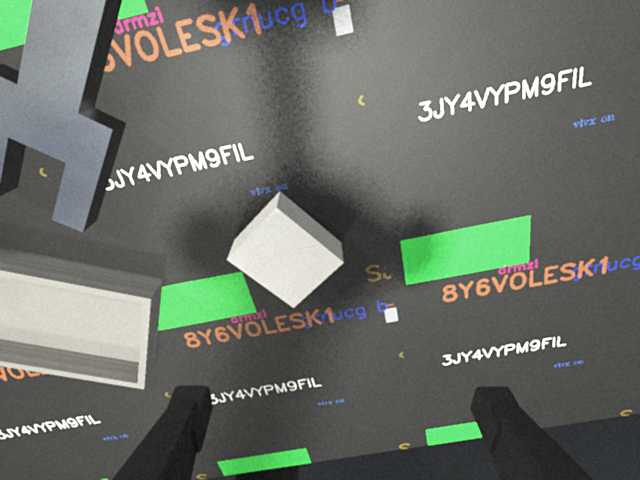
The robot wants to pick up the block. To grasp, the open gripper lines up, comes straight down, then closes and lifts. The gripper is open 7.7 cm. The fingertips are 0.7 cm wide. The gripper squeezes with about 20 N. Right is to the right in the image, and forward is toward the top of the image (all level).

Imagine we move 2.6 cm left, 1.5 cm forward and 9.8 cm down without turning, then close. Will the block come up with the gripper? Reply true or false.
false
